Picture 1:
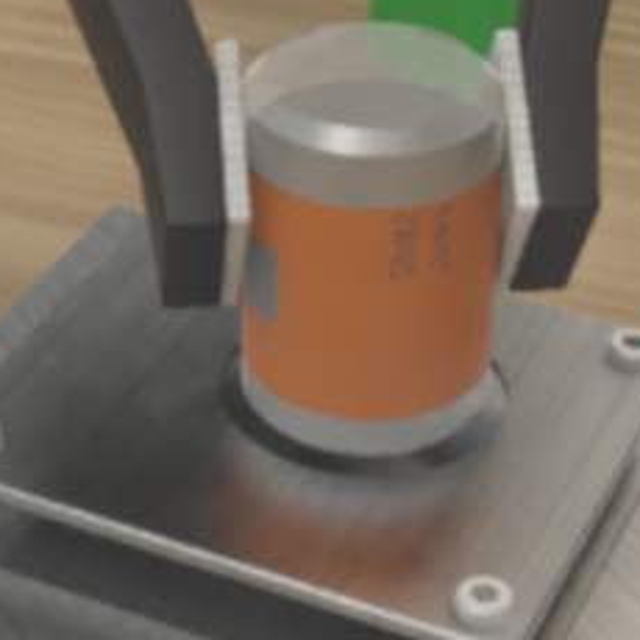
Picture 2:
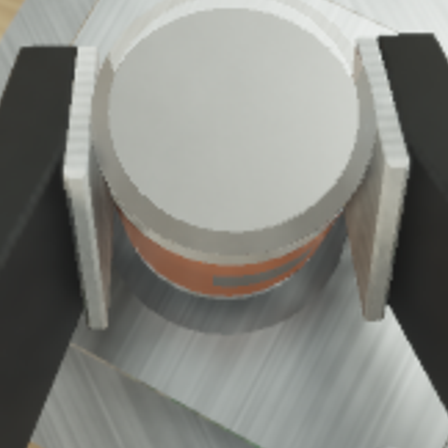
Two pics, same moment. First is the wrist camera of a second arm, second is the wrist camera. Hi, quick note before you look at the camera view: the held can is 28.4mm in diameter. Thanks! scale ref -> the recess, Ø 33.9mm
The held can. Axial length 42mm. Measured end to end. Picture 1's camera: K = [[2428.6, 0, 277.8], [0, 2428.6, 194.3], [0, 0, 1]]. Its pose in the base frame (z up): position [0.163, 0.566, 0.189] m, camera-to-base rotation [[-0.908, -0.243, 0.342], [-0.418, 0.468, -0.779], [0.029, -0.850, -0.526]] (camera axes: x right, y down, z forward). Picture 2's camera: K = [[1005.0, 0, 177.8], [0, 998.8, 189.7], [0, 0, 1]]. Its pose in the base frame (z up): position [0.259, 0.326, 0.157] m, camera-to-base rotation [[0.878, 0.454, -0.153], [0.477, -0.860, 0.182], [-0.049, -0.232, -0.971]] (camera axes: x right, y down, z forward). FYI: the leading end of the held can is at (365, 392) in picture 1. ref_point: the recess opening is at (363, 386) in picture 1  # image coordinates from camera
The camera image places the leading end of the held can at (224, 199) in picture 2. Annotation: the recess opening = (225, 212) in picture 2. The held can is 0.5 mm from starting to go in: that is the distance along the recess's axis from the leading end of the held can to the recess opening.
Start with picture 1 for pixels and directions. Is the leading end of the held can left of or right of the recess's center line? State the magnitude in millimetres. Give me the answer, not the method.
Right, 0.3 mm

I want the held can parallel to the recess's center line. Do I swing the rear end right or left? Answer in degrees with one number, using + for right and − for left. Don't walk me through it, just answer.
1.5

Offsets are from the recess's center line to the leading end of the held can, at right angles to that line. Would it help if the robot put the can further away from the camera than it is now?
Yes

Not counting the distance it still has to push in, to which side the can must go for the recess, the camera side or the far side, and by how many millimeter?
To the far side, 1.8 mm.
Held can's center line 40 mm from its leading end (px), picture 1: (373, 88)
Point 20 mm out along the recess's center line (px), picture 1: (371, 242)
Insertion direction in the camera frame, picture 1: [-0.03, 0.85, 0.53]
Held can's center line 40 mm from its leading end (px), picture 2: (232, 115)
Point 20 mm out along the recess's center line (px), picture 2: (224, 177)
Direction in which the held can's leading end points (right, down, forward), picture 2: [0.03, 0.22, 0.98]
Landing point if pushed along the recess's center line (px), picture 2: (224, 199)
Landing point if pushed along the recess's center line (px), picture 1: (364, 395)

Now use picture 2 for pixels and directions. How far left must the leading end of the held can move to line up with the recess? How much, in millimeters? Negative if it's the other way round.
0.0
